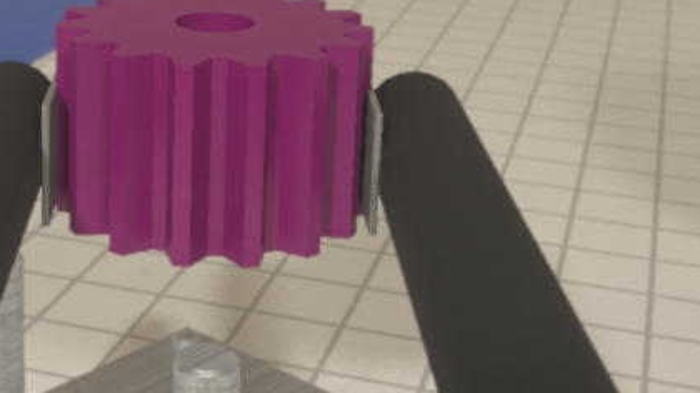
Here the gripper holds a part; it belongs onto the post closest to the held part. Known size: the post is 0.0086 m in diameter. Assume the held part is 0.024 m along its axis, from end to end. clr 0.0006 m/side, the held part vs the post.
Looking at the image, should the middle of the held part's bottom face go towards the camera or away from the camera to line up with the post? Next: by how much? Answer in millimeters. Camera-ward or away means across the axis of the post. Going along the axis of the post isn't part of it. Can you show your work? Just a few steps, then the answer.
Bottom at (210, 203), post at (206, 356)
Gap along the axis ≈ 19.5 mm
Pushed straight on, it lands at (207, 345)
Its miss has a component of 10.8 px away from the camera
Scale that way ≈ 3.73 px/mm
Offset = 10.8 / 3.73 = 2.9 mm
=> 2.9 mm towards
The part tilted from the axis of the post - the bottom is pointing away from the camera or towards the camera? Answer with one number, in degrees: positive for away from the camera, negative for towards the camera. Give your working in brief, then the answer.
Bottom at (210, 203)
20 mm back along its center line: (214, 51)
If it were straight, that would be at (214, 51)
The difference has a component of 0.0 px towards the camera
At about 2.18 px/mm, that's 0.0 / 2.18 = 0.0 mm
Its top leans asin(0.0 / 20) = 0° that way
=> 0
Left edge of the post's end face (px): (178, 355)
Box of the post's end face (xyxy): [179, 343, 234, 370]
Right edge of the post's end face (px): (234, 357)
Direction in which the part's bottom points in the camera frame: [-0.02, 0.97, 0.22]
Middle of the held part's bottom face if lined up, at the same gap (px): (210, 212)
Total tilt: 0°
